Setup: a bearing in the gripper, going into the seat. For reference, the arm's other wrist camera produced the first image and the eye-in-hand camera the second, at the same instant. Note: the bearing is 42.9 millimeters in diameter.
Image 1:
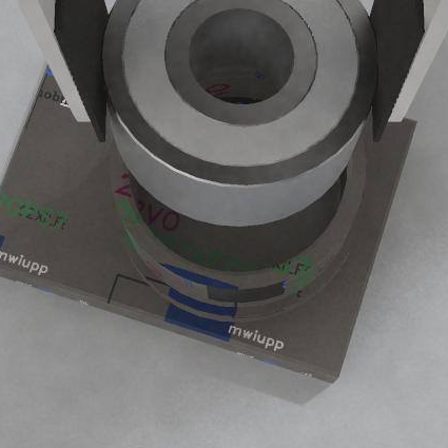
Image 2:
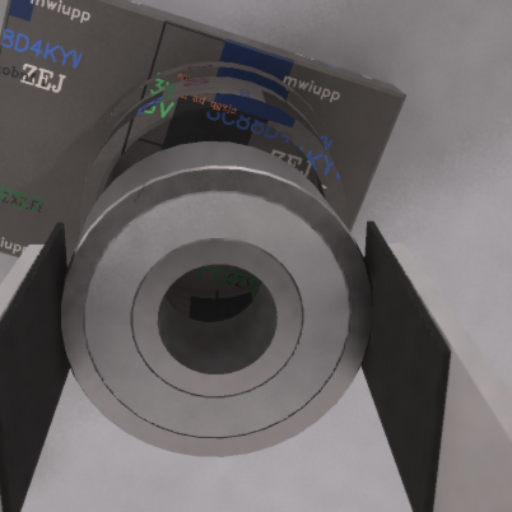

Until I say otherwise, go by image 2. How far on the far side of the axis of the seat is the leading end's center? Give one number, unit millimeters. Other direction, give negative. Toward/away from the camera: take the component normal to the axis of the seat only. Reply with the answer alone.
-1.0
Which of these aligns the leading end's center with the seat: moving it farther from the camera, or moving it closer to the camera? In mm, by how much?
farther, 1.0 mm
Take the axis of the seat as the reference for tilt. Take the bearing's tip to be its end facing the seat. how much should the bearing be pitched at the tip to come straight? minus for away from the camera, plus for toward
+3°
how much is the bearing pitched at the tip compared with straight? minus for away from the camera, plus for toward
-3°
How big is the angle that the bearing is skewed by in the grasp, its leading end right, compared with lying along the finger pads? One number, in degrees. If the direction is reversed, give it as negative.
-3
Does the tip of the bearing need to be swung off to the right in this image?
Yes.
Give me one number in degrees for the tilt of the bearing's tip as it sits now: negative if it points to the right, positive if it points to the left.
+3°
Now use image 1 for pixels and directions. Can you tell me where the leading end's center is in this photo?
(235,108)
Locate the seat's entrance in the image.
(237,163)
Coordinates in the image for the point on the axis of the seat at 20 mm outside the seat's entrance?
(237,124)
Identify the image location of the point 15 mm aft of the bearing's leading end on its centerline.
(240,63)
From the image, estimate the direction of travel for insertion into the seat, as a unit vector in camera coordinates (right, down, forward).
[0.00, 0.18, 0.98]
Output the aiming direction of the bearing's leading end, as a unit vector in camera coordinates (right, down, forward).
[-0.06, 0.24, 0.97]
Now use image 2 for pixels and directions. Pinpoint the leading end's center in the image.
(210,274)
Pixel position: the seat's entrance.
(213,226)
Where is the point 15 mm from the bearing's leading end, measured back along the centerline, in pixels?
(216,313)
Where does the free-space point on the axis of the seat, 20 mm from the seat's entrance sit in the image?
(213,268)
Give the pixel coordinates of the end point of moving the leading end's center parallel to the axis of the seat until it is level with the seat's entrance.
(211,220)
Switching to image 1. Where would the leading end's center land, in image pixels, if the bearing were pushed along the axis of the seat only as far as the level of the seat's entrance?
(236,158)
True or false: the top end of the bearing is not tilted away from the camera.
False
